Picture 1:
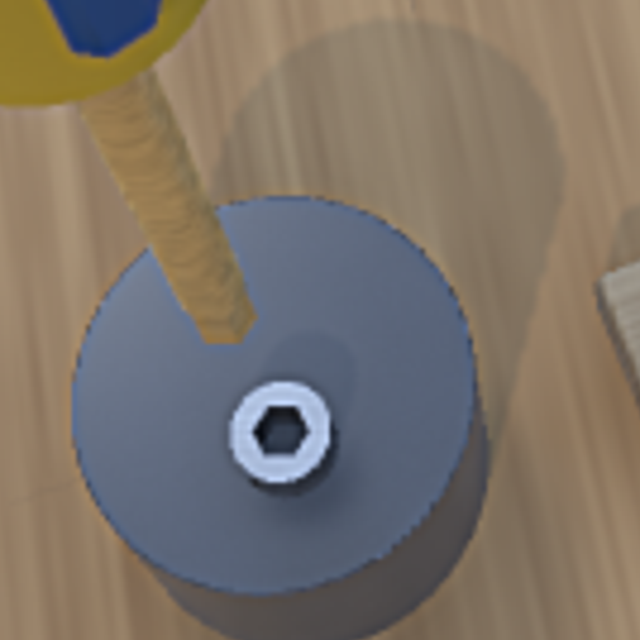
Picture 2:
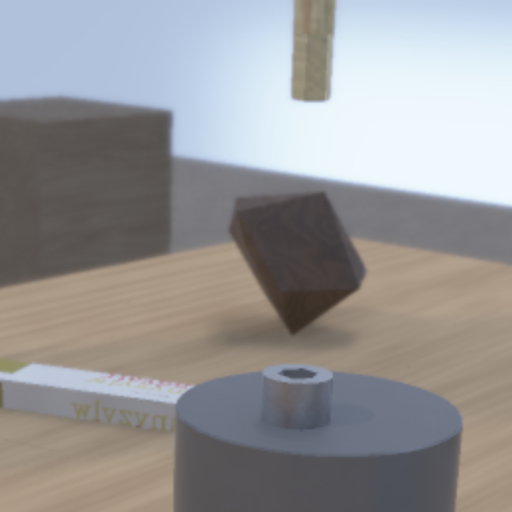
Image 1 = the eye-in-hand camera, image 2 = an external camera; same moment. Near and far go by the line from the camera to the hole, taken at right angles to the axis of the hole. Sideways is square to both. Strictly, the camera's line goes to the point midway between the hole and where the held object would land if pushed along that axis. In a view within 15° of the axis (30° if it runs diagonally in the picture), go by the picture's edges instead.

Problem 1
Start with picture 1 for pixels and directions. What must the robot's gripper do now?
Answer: It's lined up and straight, so slide it straight in.
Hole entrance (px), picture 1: (280, 431)
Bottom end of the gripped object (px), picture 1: (225, 318)
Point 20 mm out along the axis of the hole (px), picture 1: (258, 384)
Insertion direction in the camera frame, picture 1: [0.00, 0.48, 0.88]
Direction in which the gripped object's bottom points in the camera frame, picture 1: [0.00, 0.47, 0.88]
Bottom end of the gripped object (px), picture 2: (310, 100)
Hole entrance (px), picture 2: (297, 373)
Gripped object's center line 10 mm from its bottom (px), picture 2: (313, 33)
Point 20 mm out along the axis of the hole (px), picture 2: (303, 252)
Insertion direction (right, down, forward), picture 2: [-0.05, 0.94, 0.33]
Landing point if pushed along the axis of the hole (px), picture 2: (297, 373)
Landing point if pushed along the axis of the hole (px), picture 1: (279, 431)
